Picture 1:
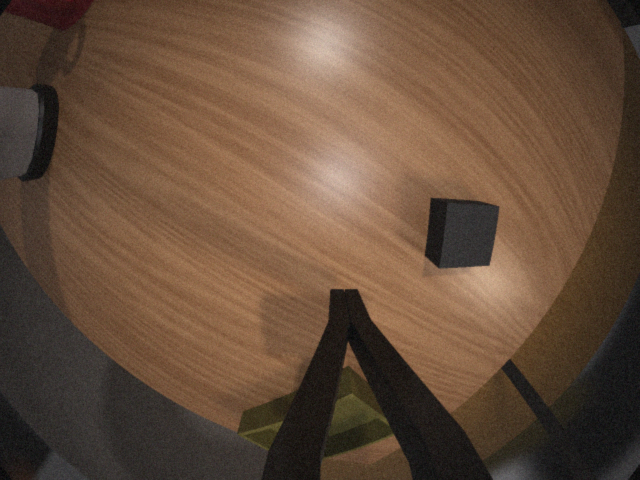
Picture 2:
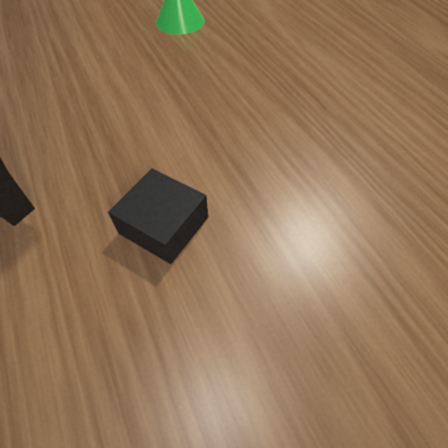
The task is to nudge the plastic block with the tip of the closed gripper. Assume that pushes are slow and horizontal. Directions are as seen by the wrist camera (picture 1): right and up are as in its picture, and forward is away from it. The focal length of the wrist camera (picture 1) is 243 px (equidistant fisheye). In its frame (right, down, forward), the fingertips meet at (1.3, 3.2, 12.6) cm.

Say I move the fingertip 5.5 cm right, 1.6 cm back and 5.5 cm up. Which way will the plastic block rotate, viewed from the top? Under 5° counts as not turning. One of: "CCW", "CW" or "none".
CW

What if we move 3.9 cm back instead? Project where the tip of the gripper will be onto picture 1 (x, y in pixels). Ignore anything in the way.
(353, 324)
